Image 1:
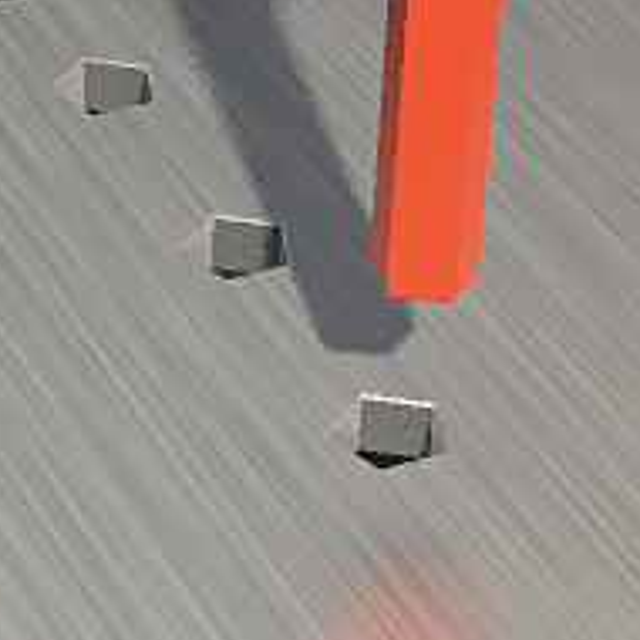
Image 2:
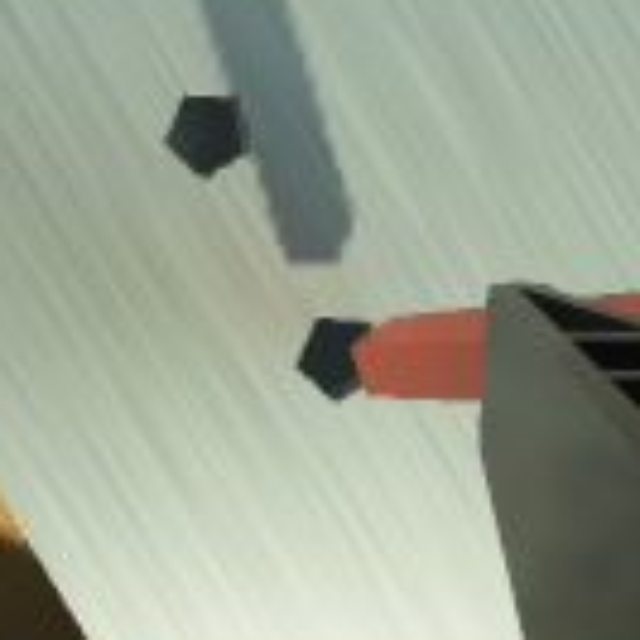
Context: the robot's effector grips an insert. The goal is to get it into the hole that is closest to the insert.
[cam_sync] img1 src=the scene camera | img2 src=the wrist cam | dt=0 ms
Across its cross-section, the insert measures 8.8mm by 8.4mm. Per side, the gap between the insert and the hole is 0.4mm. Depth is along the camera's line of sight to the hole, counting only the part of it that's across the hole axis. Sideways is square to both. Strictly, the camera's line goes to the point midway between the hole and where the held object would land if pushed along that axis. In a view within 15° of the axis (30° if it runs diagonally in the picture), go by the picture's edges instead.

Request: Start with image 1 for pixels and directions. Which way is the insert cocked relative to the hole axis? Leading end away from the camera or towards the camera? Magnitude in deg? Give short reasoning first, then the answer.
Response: If it were straight, the insert would be seen about 55° from end-on
It's seen about 62° from end-on
Its tail end leans 62 - 55 = 7° away from the camera, so its leading end points towards the camera
Answer: towards, 7°
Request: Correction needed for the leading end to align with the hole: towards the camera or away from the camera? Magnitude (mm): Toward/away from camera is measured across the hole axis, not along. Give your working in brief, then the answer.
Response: Image 1: leading end at (422, 282), hole at (390, 430)
Image 2: leading end at (390, 360), hole at (340, 356)
Let g be the gap along the axis, d the offset away from image 1's camera, and s the offset to the right in image 1
s ≈ 1.8 mm
In image 1 it looks 12.0 mm out along the axis: 0.79 g + 0.61 d = 12.0
In image 2 it looks -1.8 mm across the axis (down is positive): -0.9 d - 0.44 s = -1.8
Solving: g = 14.3 mm, d = 1.1 mm
Answer: towards, 1.1 mm
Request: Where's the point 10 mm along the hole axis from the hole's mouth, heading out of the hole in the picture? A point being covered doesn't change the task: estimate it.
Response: (396, 332)
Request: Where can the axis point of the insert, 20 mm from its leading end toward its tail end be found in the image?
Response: (440, 56)
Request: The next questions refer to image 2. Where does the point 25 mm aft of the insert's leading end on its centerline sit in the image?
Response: (466, 359)
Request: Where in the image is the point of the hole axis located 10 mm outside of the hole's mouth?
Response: (363, 367)
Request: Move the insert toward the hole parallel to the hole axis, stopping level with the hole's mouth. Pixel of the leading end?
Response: (356, 346)
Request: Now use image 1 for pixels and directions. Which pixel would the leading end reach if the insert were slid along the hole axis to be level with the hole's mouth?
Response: (412, 423)
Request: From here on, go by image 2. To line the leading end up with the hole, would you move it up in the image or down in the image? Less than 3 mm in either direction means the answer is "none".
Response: none
